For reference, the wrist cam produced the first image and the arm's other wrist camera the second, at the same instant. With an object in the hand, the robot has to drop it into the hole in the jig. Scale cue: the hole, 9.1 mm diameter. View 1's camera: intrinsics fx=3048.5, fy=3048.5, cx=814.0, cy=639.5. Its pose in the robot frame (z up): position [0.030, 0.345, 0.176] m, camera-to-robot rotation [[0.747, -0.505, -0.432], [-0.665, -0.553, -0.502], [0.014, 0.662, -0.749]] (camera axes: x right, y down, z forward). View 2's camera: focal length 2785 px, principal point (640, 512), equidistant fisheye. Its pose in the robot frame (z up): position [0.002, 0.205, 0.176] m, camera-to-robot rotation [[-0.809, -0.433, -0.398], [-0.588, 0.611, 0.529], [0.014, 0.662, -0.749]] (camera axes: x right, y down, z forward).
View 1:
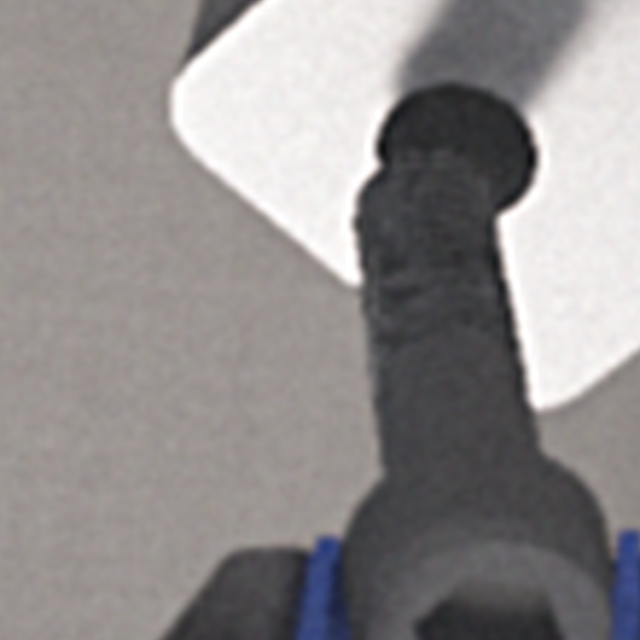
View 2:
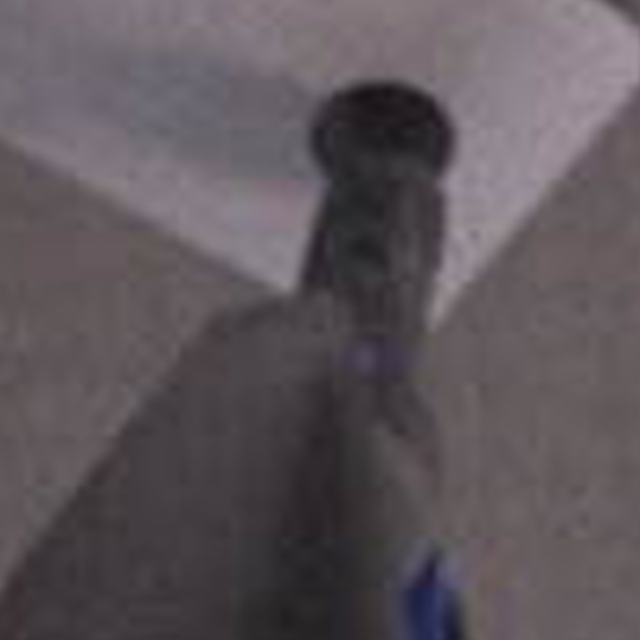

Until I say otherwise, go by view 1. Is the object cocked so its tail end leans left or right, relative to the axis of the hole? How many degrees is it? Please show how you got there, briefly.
Tip at (423, 210)
30 mm back along its center line: (478, 566)
If it were straight, that would be at (369, 576)
The difference has a component of 106.5 px right
At about 22.06 px/mm, that's 106.5 / 22.06 = 4.8 mm
Its tail end leans asin(4.8 / 30) = 9° that way, so its tip points left
=> right, 9°
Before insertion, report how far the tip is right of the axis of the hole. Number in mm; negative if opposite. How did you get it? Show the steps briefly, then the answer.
Tip at (423, 210), hole at (457, 155)
Gap along the axis ≈ 5.2 mm
Pushed straight in, it lands at (431, 157)
Its miss has a component of 25.3 px left
Scale that way ≈ 18.6 px/mm
Offset = 25.3 / 18.6 = 1.4 mm
=> -1.4
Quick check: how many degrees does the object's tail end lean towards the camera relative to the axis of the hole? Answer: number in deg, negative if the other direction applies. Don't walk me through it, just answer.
2
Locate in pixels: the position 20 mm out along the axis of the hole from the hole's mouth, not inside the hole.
(427, 375)
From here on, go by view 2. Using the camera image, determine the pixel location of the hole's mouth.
(382, 141)
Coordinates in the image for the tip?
(385, 208)
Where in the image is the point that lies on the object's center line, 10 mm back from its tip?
(366, 285)
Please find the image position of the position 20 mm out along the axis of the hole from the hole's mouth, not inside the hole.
(361, 342)
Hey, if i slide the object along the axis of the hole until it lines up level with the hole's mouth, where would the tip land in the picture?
(390, 159)
